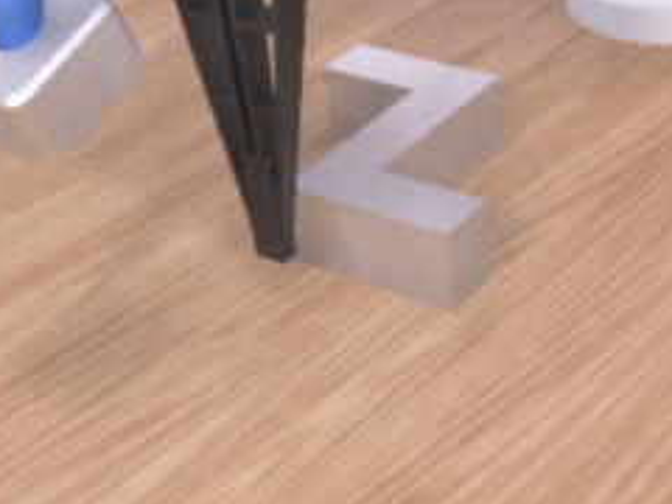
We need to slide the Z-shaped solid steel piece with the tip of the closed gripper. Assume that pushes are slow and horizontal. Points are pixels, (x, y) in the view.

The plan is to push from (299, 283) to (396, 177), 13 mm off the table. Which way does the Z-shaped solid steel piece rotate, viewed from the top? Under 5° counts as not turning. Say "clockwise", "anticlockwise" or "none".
none
